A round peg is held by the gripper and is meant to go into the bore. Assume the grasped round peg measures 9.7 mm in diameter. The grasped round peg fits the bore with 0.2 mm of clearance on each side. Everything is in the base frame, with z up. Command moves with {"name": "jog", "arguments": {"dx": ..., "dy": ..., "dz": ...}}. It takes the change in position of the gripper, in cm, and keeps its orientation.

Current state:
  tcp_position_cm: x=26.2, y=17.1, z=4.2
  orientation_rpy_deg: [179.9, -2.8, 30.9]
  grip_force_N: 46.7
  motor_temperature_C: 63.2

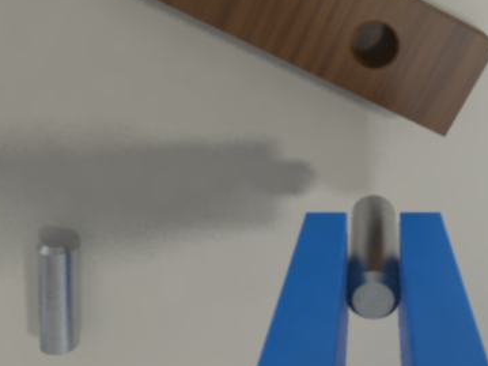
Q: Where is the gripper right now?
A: x=26.2, y=17.1, z=4.2

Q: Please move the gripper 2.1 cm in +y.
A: {"name": "jog", "arguments": {"dx": 0.0, "dy": 2.1, "dz": 0.0}}

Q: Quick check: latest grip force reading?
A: 46.7 N
